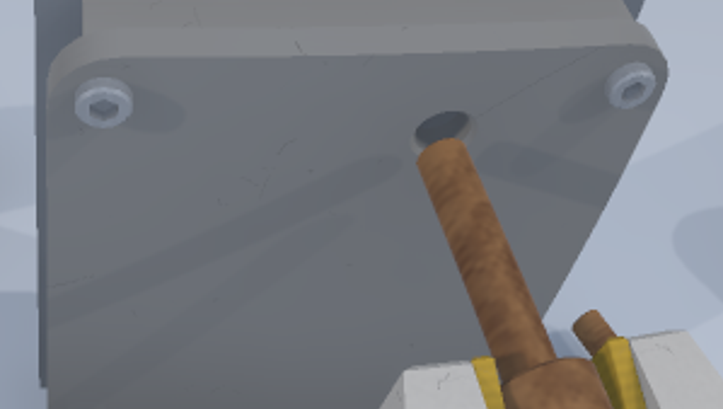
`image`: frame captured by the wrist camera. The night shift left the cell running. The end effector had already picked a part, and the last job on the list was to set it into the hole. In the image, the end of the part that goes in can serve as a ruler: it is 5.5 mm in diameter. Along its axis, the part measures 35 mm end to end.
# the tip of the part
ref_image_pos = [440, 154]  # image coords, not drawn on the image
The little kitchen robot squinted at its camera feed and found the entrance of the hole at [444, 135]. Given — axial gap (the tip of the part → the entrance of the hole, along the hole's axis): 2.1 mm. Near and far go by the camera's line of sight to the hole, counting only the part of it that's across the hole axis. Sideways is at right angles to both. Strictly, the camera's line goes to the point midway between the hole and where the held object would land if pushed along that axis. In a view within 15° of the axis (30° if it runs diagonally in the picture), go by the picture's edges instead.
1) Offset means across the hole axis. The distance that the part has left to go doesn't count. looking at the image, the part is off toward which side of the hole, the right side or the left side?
the left side

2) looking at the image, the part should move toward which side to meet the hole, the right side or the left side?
the right side

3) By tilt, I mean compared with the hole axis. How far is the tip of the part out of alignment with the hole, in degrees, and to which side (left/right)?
5 degrees, left

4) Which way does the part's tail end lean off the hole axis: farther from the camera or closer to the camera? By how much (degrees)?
4 deg farther

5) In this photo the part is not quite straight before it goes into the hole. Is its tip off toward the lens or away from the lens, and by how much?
Toward the lens, 4°
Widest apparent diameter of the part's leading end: 52 px
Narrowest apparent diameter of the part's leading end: 28 px
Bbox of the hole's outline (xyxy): [415, 115, 472, 155]
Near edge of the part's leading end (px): [435, 140]
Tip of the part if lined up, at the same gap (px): [448, 150]
